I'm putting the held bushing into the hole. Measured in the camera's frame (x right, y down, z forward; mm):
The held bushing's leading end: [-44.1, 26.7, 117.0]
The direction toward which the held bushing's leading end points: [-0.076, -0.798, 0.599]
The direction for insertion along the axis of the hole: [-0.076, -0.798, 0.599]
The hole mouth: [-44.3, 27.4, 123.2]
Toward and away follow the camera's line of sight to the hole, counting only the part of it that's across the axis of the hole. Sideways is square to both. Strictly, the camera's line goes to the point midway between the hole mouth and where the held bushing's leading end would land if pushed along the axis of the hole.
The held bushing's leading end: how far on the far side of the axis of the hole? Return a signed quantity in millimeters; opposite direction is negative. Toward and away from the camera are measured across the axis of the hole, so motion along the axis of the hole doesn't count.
-5.1

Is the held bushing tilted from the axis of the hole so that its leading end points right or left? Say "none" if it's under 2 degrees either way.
none

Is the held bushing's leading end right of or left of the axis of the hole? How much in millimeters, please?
1.9 mm left
